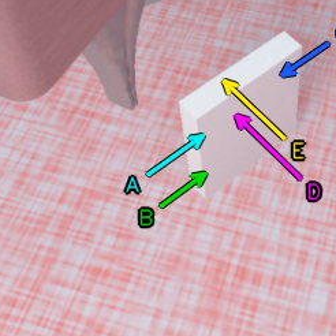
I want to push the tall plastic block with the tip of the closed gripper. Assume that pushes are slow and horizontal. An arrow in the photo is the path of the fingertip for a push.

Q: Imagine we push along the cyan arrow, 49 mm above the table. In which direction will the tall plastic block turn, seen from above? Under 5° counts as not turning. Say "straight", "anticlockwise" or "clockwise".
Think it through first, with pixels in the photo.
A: The push goes from (148, 174) to (202, 136).
In the photo, it goes mostly right.
The center of mass is at (243, 118). Projected to the push's height, it's at (243, 106).
The push's line passes through the center of mass.
Pushing right, through the center of mass, slides it with almost no turn.
Answer: straight
